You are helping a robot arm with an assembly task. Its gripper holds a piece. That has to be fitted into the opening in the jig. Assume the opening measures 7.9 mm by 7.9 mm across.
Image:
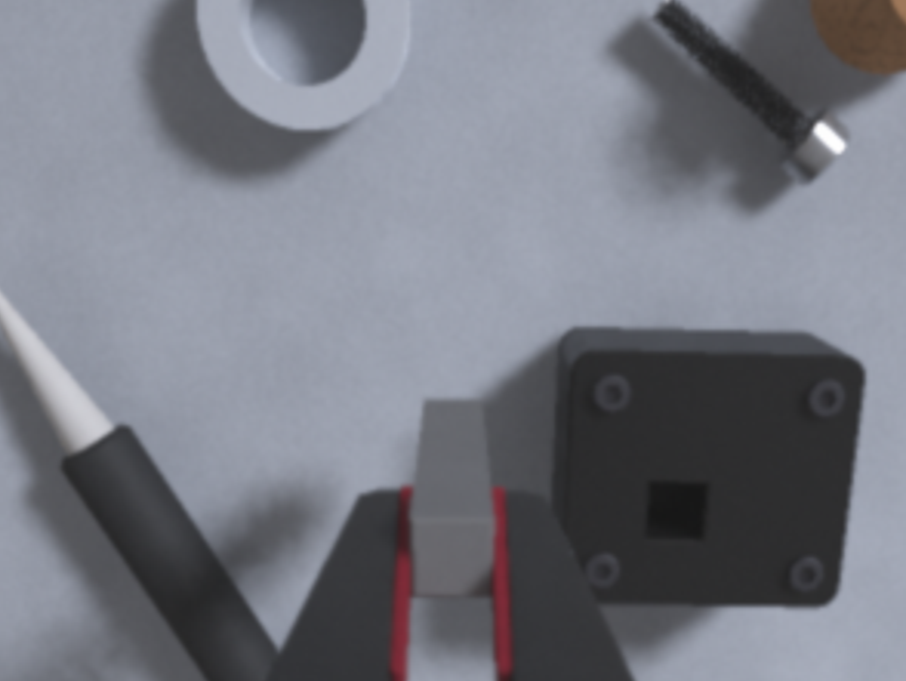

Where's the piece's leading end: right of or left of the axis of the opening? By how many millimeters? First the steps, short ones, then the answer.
Tip at [452, 427], opening at [676, 512]
Gap along the axis ≈ 0.2 mm
Pushed straight in, it lands at [452, 426]
Its miss has a component of 225.6 px left
Scale that way ≈ 7.37 px/mm
Offset = 225.6 / 7.37 = 30.6 mm
So: Left, 30.6 mm
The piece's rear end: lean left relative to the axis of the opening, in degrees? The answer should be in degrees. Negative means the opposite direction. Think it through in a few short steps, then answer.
Tip at [452, 427]
50 mm back along its center line: [451, 526]
If it were straight, that would be at [451, 526]
The difference has a component of 0.0 px left
At about 10.06 px/mm, that's 0.0 / 10.06 = 0.0 mm
Its rear end leans asin(0.0 / 50) = 0° that way
So: 0
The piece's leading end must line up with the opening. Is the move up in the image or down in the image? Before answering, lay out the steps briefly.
Tip at [452, 427], opening at [676, 512]
Gap along the axis ≈ 0.2 mm
Pushed straight in, it lands at [452, 426]
Its miss has a component of 87.3 px up in the image
Scale that way ≈ 7.27 px/mm
Offset = 87.3 / 7.27 = 12.0 mm
So: Down
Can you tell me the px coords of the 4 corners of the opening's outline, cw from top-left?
[649, 483], [707, 485], [702, 540], [645, 539]
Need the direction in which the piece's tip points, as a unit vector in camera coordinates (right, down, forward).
[-0.03, -0.37, 0.93]
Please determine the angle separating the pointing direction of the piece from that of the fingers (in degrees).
19°
